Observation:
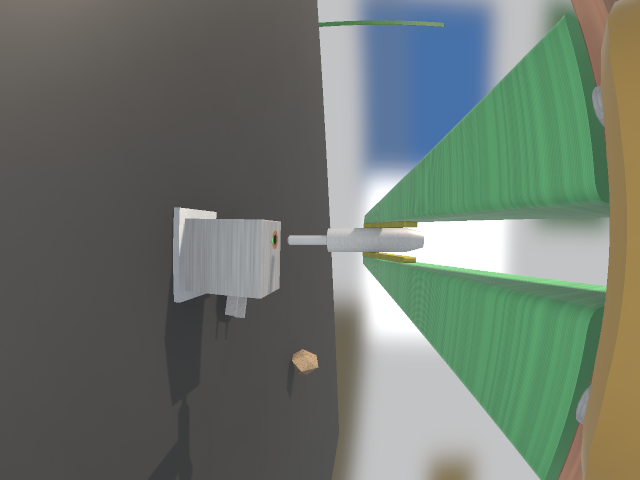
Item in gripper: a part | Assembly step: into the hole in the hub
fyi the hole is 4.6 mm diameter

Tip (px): [288, 240]
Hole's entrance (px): [275, 239]
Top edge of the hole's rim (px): [275, 234]
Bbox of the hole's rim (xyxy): [273, 234, 276, 244]
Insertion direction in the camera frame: [-0.98, -0.03, 0.17]
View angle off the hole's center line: 72°

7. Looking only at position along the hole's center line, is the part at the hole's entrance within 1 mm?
No
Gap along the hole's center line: 6.2 mm
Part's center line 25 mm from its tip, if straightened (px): [344, 242]
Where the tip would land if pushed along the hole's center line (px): [274, 239]
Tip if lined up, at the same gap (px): [288, 240]

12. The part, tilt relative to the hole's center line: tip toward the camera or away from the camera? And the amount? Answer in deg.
1° away

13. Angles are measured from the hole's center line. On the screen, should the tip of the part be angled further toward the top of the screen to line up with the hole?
Yes

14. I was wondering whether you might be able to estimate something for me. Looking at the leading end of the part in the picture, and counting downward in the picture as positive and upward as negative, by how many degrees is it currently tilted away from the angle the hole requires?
+2°
